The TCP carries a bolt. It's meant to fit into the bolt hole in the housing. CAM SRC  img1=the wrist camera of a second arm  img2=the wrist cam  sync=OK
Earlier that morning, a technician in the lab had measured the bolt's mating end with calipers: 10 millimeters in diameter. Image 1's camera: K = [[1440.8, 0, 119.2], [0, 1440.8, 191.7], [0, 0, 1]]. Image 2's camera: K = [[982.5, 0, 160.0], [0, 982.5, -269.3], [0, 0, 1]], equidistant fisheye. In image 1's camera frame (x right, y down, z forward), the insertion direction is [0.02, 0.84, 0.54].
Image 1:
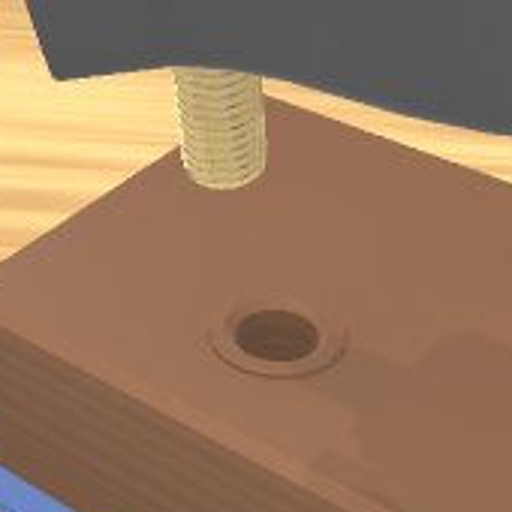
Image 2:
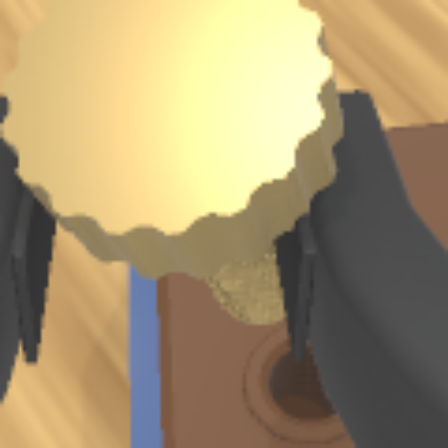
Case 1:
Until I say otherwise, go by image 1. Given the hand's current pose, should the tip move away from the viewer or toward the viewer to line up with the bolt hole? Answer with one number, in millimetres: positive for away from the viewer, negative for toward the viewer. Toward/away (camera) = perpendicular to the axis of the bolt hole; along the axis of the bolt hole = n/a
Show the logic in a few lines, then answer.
Image 1: tip at (225,161), bolt hole at (277,327)
Image 2: tip at (263,284), bolt hole at (312,379)
Let g be the gap along the axis, d the offset away from image 1's camera, and s the offset to the right in image 1
s ≈ -7.0 mm
In image 1 it looks 19.1 mm out along the axis: 0.79 g + 0.62 d + 0.01 s = 19.1
In image 2 it looks 8.5 mm out along the axis: 0.32 g + 0.81 d - 0.49 s = 8.5
Solving: g = 28.1 mm, d = -4.8 mm
So: 4.8
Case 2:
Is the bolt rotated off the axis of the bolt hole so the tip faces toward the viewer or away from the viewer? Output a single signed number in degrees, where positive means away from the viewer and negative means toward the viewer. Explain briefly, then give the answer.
Tip at (225,161)
10 mm back along its center line: (219,98)
If it were straight, that would be at (226,86)
The difference has a component of 9.4 px toward the viewer
At about 4.26 px/mm, that's 9.4 / 4.26 = 2.2 mm
Its top leans asin(2.2 / 10) = 13° that way, so its tip points away from the viewer
So: 13
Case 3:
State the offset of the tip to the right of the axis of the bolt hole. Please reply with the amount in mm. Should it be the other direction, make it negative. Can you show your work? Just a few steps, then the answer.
Tip at (225,161), bolt hole at (277,327)
Gap along the axis ≈ 28.2 mm
Pushed straight in, it lands at (221,349)
Its miss has a component of 54.7 px to the left
Scale that way ≈ 7.76 px/mm
Offset = 54.7 / 7.76 = 7.0 mm
So: -7.0
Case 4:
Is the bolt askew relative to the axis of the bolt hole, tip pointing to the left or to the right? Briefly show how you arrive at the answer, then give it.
Tip at (225,161)
10 mm back along its center line: (219,98)
If it were straight, that would be at (226,86)
The difference has a component of 6.4 px to the left
At about 8.84 px/mm, that's 6.4 / 8.84 = 0.7 mm
Its top leans asin(0.7 / 10) = 4° that way, so its tip points to the right
So: Right
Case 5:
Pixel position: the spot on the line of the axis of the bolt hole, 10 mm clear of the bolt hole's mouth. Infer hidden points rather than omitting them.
(279,265)
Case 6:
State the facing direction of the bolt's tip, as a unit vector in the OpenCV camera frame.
[0.12, 0.70, 0.70]
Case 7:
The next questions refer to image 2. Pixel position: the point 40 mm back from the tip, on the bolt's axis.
(180,121)
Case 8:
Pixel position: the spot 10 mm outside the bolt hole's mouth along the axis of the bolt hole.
(321,356)
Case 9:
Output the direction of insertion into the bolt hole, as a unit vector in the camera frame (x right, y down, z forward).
[0.02, 0.83, 0.56]
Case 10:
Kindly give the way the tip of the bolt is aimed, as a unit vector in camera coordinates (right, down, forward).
[0.24, 0.76, 0.61]
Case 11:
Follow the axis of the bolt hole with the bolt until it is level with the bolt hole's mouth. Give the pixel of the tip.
(249,364)
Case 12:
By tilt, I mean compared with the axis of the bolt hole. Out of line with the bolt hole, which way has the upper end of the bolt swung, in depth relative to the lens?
Toward the lens
